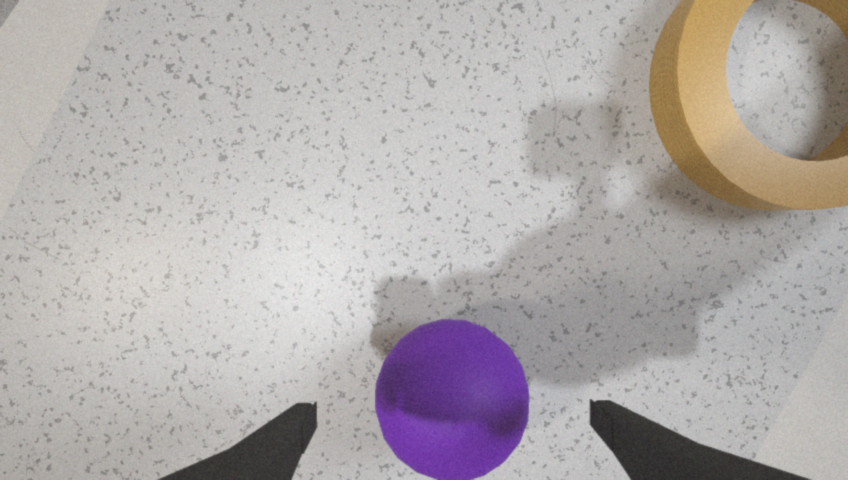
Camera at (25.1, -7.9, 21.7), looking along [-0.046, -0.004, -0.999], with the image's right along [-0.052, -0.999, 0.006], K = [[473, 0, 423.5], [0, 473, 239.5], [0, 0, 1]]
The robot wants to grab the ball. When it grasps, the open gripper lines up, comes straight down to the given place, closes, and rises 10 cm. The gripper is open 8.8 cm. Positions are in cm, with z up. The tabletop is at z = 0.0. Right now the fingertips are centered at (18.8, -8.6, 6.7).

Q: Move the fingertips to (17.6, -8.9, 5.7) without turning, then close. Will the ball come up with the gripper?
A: No.

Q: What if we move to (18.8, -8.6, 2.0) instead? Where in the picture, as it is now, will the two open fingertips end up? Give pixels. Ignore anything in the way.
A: (341, 368) and (549, 366)

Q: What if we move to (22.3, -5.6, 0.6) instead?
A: (275, 284) and (471, 282)
